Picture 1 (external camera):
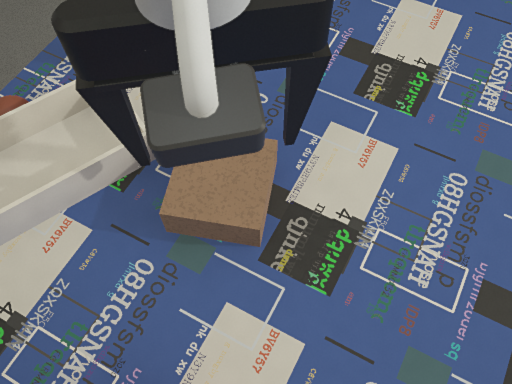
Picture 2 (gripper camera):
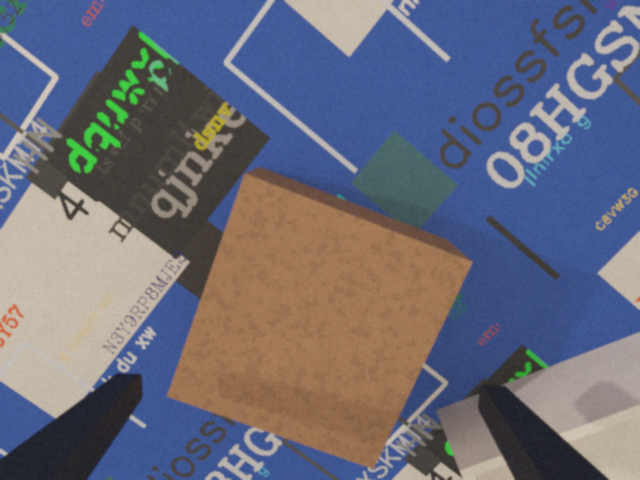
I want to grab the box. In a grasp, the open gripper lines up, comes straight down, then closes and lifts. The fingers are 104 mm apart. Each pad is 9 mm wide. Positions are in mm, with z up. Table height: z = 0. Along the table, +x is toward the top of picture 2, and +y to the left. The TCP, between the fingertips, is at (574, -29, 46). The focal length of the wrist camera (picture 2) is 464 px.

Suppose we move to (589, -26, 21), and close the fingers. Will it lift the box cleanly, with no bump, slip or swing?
Yes.

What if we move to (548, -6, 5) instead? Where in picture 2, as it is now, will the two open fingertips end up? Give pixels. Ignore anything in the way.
(131, 389) and (385, 398)

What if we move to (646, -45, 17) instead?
(203, 147) and (513, 155)

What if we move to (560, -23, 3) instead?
(171, 360) and (427, 368)
